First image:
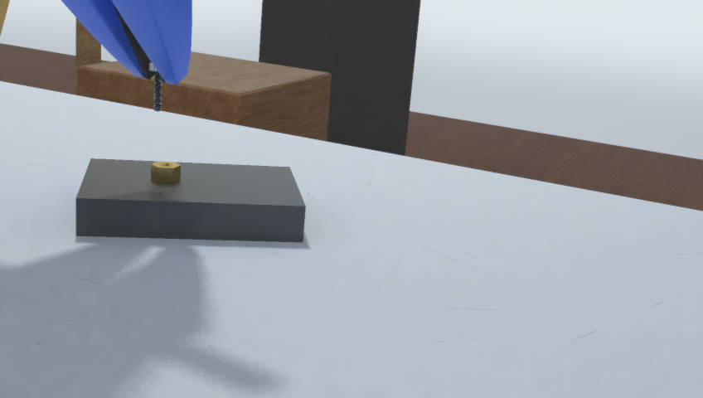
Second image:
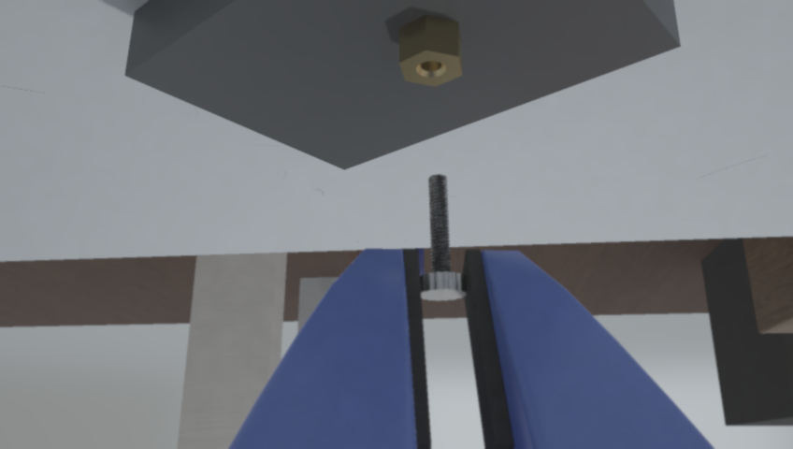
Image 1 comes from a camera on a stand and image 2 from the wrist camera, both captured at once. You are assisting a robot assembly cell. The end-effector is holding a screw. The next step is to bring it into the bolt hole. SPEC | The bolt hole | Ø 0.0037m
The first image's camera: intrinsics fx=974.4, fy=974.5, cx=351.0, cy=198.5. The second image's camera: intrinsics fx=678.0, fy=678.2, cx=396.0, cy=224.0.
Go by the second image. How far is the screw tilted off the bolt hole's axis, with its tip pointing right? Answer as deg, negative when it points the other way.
-1
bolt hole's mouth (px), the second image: (431, 69)

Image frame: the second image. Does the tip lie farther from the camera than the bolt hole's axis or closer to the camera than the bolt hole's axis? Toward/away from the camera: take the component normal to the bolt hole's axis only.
closer

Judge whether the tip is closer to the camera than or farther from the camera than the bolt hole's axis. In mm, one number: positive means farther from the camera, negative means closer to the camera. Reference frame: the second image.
-5
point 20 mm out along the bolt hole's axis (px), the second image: (432, 176)
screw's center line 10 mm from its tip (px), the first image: (158, 85)
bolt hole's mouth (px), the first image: (166, 164)
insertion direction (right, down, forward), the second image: [0.00, -0.95, 0.32]
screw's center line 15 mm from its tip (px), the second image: (441, 272)
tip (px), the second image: (437, 177)
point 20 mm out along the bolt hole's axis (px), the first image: (167, 115)
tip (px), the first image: (157, 110)
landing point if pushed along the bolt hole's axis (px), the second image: (435, 51)
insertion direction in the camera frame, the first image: [-0.09, 0.96, 0.27]
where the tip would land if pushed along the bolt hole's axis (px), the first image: (155, 166)
